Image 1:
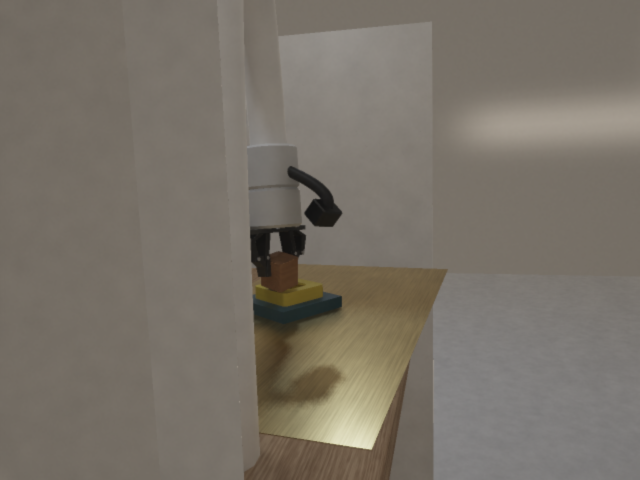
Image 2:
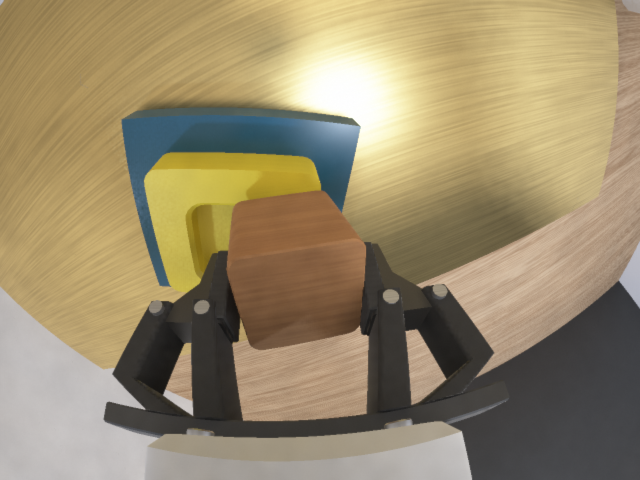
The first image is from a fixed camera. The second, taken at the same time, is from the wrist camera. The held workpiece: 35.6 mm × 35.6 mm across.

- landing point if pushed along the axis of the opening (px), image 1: x=279, y=289
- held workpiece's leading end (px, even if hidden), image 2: x=285, y=238
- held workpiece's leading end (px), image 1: x=279, y=284
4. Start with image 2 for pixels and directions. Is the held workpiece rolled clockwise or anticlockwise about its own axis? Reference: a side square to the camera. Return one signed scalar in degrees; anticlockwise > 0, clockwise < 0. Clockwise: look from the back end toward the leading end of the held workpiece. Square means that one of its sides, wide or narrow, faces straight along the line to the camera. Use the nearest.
-7
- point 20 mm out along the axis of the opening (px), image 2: x=237, y=284
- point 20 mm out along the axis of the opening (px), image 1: x=284, y=270
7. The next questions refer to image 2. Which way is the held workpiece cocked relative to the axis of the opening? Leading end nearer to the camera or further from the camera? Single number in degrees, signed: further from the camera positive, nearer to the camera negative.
10
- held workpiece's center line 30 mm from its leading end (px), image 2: x=298, y=287
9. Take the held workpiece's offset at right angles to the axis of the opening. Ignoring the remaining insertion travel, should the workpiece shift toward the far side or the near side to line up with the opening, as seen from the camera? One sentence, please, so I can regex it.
It should shift toward the far side.
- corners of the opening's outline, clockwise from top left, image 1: x=263, y=285, x=287, y=280, x=306, y=284, x=282, y=290
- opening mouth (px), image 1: x=285, y=285
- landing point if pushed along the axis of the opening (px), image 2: x=284, y=229
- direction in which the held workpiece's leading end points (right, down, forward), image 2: [-0.23, -0.48, 0.85]
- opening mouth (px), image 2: x=240, y=249
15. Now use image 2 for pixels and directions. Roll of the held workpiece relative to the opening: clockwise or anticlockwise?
anticlockwise
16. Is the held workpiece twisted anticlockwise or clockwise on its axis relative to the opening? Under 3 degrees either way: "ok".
anticlockwise
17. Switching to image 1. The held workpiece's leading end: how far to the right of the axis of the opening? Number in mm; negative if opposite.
-7
